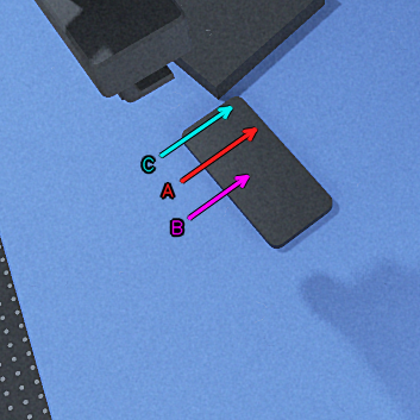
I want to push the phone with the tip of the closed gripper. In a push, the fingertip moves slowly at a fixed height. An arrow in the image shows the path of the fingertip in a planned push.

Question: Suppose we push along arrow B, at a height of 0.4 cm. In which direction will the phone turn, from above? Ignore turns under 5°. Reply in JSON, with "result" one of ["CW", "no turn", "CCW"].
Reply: {"result": "no turn"}
